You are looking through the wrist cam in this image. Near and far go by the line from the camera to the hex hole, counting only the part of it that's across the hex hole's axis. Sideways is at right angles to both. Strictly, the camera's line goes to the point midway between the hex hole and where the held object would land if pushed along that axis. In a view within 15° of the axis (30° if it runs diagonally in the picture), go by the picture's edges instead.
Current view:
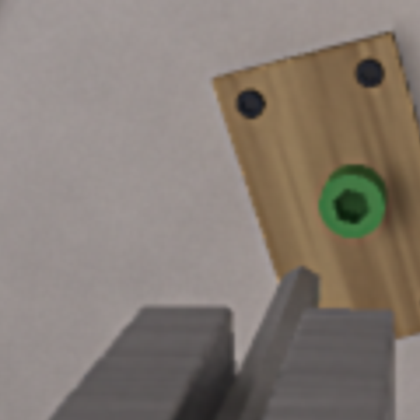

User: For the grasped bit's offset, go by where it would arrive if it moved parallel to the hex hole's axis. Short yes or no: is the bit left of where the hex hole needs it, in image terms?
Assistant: Yes
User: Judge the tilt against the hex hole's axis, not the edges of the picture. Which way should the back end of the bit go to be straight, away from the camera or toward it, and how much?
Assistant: Away from the camera, 9.6 degrees.
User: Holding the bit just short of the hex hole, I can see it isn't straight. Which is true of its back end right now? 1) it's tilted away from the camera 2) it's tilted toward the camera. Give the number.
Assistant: 2
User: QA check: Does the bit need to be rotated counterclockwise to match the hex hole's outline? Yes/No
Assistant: Yes
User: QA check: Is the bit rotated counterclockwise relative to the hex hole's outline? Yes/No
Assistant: No
